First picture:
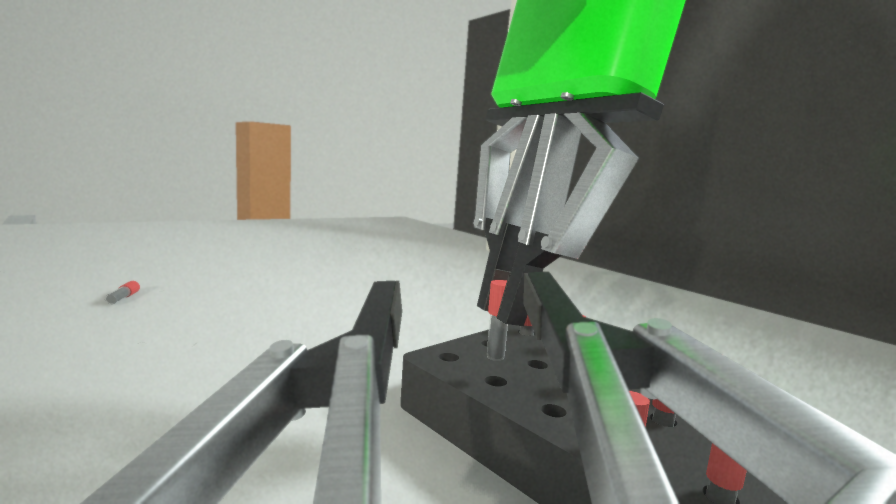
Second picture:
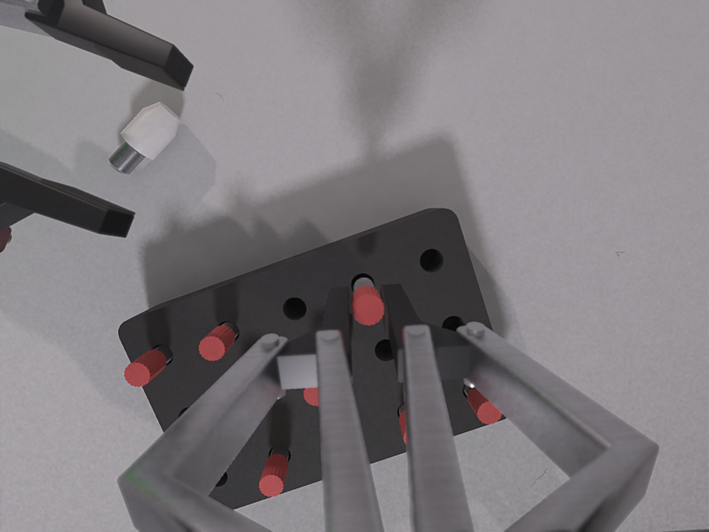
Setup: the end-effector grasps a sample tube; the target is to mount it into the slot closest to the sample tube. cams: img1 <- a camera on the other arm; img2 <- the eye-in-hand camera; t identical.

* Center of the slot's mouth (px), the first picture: (495, 381)
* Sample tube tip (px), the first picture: (495, 357)
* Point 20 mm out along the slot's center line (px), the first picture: (499, 339)
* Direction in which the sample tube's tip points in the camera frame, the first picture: [-0.07, 0.98, 0.19]
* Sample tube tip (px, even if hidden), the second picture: (363, 287)
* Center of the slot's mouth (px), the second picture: (362, 284)
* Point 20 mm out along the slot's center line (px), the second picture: (364, 295)
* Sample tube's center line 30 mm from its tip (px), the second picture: (367, 306)
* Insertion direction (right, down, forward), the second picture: [-0.02, -0.15, 0.99]
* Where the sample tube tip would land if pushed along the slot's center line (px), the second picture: (362, 281)
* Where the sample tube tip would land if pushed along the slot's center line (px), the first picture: (493, 381)
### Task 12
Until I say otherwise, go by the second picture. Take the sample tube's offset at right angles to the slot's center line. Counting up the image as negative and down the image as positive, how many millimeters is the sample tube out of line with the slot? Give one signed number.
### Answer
-1.4 mm
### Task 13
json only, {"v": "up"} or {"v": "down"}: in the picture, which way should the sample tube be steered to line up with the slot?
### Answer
{"v": "down"}
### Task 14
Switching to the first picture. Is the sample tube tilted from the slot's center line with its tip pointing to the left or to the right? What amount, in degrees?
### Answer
0.0°
